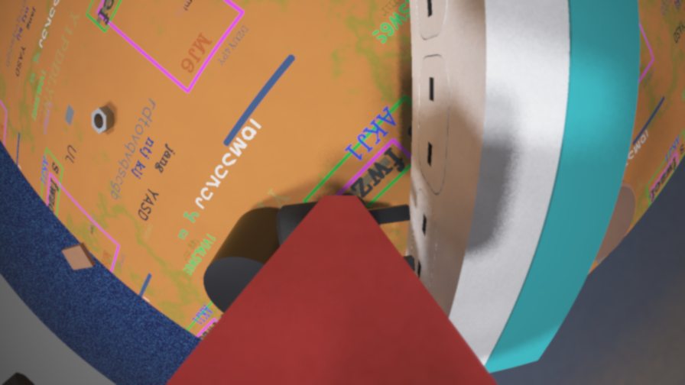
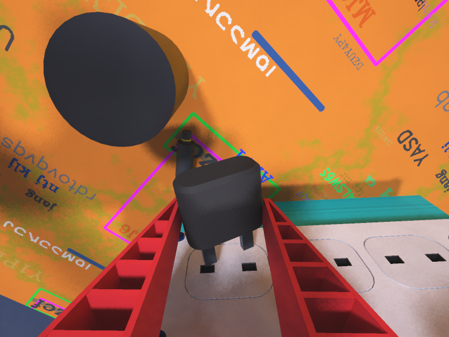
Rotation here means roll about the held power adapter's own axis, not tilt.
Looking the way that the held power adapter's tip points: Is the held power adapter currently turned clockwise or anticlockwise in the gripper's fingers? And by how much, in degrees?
23 deg anticlockwise

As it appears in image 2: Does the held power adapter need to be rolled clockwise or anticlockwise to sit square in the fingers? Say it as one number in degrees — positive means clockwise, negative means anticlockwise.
23
